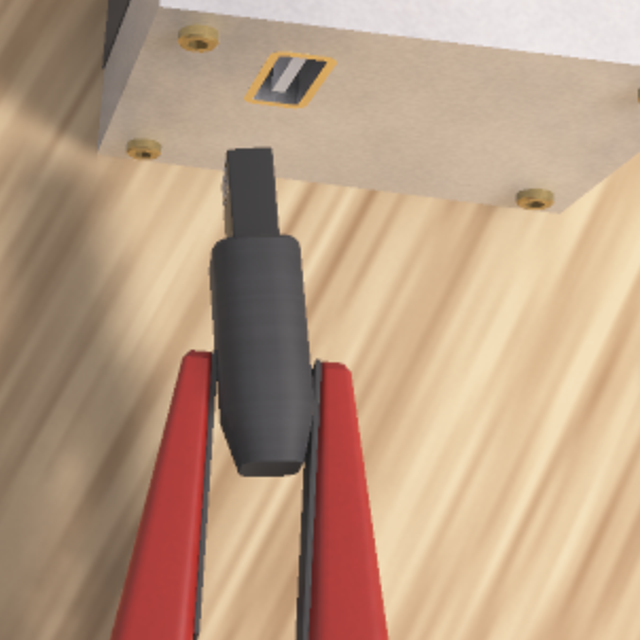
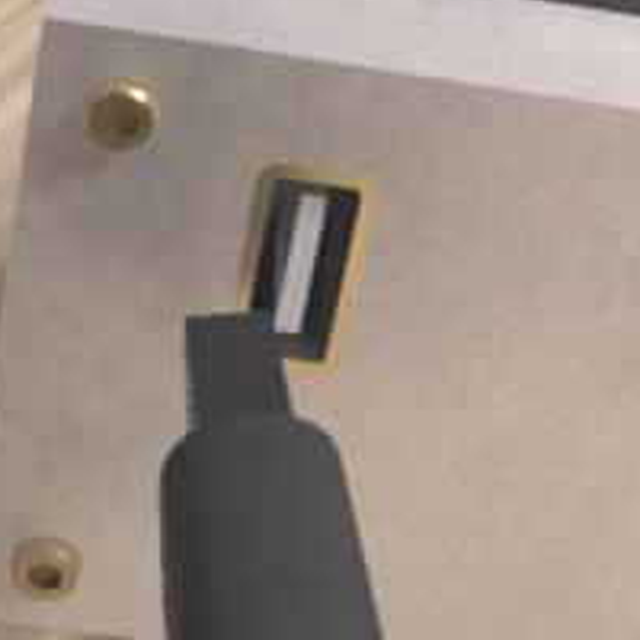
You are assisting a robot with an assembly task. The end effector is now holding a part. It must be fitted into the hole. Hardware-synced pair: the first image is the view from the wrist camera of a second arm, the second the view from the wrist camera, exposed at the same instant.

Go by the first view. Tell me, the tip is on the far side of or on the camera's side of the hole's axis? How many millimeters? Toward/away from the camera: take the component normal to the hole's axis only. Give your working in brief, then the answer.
The first view: tip at (246, 166), hole at (288, 80)
The second view: tip at (228, 400), hole at (300, 272)
Let g be the gap along the axis, d the offset away from the first view's camera, and s the offset to the right in the first view
s ≈ -4.3 mm
In the first view it looks 10.2 mm out along the axis: 0.91 g + 0.42 d = 10.2
In the second view it looks 7.3 mm out along the axis: 0.56 g + 0.83 d - 0.03 s = 7.3
Solving: g = 10.5 mm, d = 1.6 mm
Answer: far side, 1.6 mm
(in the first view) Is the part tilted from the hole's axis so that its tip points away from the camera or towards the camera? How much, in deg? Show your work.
If it were straight, the part would be seen about 68° from end-on
It's seen about 70° from end-on
Its tail end leans 70 - 68 = 2° away from the camera, so its tip points towards the camera
Answer: towards, 2°
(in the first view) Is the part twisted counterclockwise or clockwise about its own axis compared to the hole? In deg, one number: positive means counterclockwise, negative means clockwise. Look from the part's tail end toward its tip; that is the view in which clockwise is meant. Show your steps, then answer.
Across its tip, its midline runs from (223, 167) to (268, 164)
Matched to the hole, that would run from (224, 166) to (267, 166)
So it's rolled about 10° counterclockwise
Answer: 10
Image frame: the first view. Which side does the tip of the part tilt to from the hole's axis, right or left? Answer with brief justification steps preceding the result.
Tip at (246, 166)
30 mm back along its center line: (266, 416)
If it were straight, that would be at (230, 413)
The difference has a component of 36.2 px right
At about 9.21 px/mm, that's 36.2 / 9.21 = 3.9 mm
Its tail end leans asin(3.9 / 30) = 7° that way, so its tip points left
Answer: left
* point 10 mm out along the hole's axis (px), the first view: (284, 159)
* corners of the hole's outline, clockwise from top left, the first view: (279, 55), (328, 61), (297, 105), (252, 99)
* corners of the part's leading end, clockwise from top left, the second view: (182, 313), (272, 306), (272, 482), (186, 490)
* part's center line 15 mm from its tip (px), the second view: (259, 585)
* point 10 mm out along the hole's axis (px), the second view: (301, 369)
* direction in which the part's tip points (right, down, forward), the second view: [-0.13, -0.42, 0.90]
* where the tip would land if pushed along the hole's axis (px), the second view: (233, 296)
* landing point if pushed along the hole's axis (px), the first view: (251, 85)
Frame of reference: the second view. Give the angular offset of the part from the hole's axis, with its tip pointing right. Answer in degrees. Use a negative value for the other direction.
-8
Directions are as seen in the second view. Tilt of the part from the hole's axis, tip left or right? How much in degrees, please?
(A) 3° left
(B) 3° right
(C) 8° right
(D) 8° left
D
